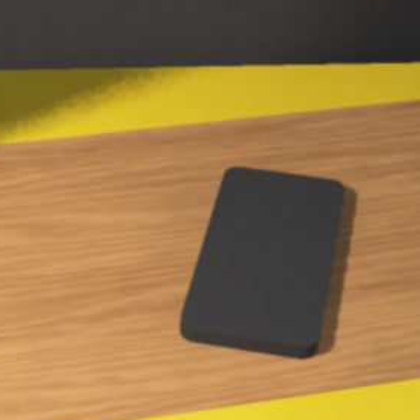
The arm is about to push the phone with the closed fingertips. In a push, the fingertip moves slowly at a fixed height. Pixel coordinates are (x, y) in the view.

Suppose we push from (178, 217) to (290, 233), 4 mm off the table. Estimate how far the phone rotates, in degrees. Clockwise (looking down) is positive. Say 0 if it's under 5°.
35
